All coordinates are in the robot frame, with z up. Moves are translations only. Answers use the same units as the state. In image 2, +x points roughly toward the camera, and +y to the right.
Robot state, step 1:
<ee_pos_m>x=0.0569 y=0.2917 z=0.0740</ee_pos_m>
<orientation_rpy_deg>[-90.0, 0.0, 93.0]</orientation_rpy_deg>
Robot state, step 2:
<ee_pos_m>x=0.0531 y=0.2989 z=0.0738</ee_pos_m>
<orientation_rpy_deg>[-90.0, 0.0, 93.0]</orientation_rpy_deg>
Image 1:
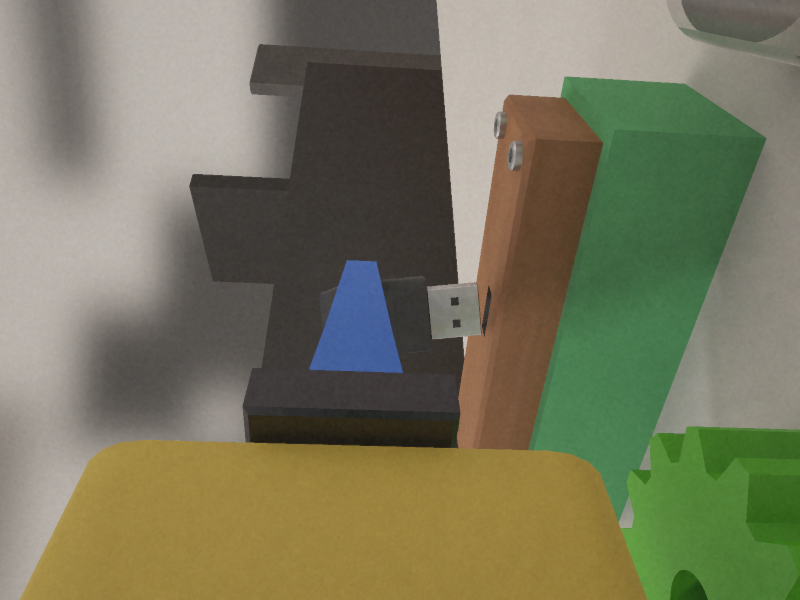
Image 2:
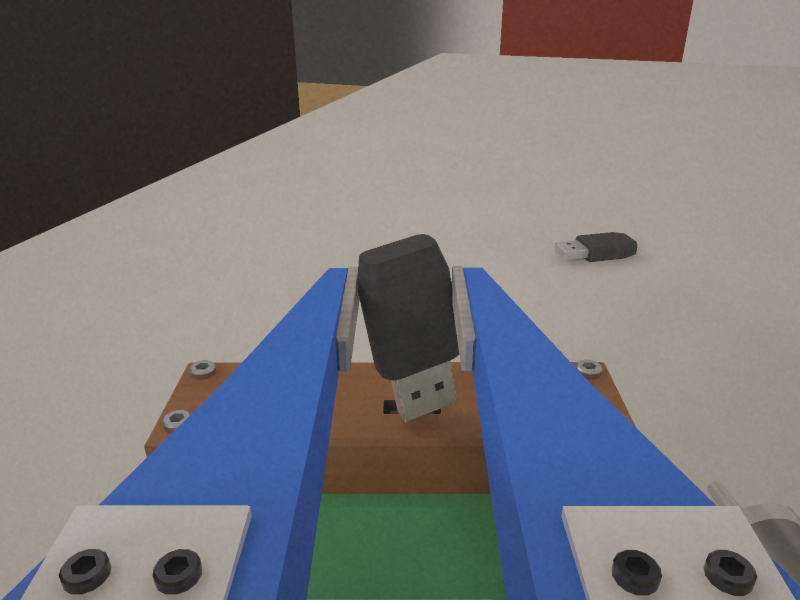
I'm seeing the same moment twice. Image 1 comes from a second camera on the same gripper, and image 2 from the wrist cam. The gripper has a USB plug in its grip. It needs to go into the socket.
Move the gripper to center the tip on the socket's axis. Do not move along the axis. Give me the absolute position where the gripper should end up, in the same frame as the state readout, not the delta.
x=0.0496 y=0.2955 z=0.0738
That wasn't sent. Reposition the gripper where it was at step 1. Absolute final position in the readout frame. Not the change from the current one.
x=0.0569 y=0.2917 z=0.0740
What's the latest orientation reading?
[-90.0, 0.0, 93.0]
